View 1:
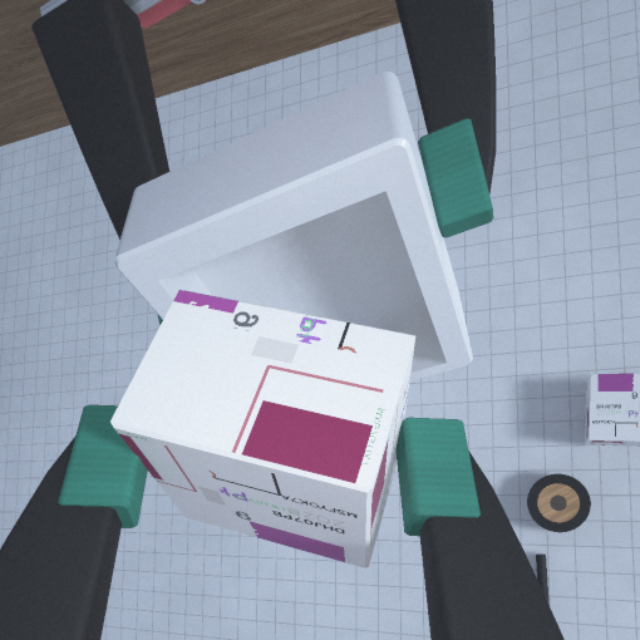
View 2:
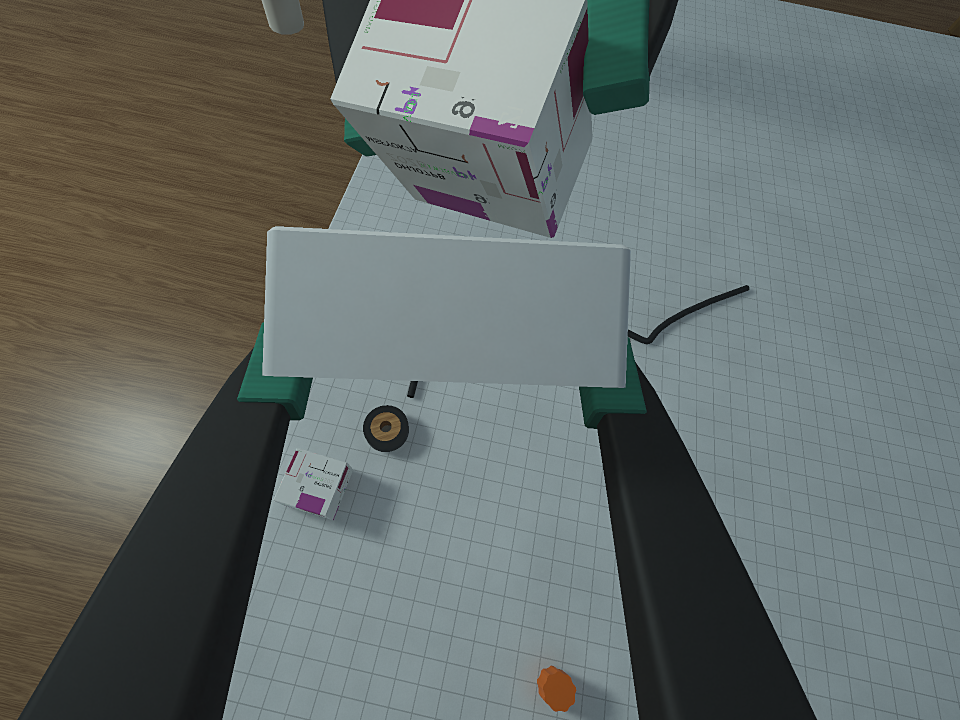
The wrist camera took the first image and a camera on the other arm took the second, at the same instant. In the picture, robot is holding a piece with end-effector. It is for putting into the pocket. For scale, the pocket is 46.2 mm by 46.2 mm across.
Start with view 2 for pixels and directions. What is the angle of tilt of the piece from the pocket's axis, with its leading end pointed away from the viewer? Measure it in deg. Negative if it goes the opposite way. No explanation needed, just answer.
-0.3
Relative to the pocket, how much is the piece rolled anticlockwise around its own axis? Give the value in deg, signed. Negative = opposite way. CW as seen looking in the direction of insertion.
-20.3
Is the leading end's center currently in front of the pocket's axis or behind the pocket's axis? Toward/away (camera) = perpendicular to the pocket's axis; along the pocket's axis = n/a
In front
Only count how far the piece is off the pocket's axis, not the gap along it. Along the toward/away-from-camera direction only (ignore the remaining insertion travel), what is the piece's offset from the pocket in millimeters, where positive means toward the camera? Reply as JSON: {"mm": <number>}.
{"mm": 4.6}
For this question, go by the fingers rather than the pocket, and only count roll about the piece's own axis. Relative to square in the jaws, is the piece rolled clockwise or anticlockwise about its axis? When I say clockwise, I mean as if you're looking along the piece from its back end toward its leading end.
Anticlockwise
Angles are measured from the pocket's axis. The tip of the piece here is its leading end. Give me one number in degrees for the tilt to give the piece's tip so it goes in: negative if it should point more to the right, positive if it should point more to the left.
-19.3°
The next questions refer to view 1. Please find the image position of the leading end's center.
(304, 378)
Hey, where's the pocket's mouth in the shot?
(314, 325)
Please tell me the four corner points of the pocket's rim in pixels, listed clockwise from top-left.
(157, 280), (386, 190), (446, 362), (267, 412)
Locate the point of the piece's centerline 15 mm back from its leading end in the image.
(278, 447)
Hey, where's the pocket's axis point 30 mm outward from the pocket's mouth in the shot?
(315, 442)
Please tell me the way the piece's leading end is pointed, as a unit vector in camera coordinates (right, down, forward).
[0.30, -0.86, 0.41]
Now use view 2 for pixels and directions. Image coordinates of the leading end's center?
(456, 180)
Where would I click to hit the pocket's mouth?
(452, 271)
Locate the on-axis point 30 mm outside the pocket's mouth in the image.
(457, 135)
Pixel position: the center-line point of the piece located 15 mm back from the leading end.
(482, 114)
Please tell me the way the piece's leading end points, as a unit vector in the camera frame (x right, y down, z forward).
[-0.36, 0.93, -0.02]
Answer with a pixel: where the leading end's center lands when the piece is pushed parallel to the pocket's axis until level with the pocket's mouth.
(453, 267)
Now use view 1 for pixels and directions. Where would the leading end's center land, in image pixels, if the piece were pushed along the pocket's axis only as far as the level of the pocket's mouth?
(304, 310)
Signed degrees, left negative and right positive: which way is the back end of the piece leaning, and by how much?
-17.5°
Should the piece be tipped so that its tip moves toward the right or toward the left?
Its tip should move toward the left.
